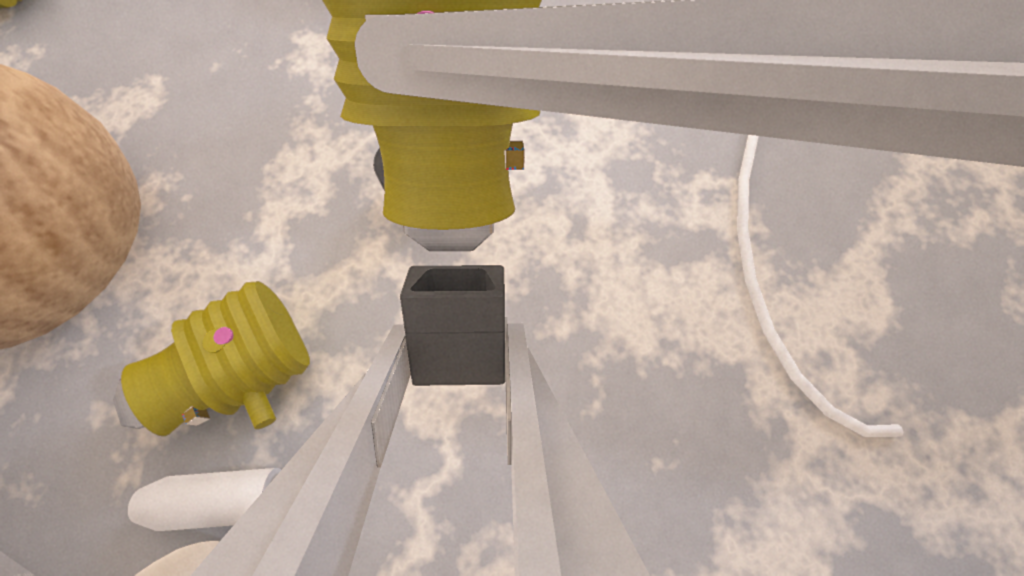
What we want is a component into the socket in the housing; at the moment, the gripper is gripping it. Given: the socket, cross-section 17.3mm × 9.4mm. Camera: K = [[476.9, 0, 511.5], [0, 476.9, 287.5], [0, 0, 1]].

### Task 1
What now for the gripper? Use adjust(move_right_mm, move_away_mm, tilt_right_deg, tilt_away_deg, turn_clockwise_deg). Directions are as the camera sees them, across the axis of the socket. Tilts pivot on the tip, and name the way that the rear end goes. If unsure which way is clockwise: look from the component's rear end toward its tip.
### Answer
adjust(0.0, 0.0, 0, 0, 0)
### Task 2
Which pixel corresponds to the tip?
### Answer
[452, 245]
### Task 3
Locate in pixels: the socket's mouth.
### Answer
[454, 279]
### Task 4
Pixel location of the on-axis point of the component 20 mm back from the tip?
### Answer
[445, 145]
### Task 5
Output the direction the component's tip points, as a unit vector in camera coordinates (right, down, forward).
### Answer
[0.00, 0.85, 0.52]
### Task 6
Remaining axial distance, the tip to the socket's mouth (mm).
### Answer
7.7 mm
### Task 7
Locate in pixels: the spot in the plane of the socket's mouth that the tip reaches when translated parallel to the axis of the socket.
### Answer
[454, 279]
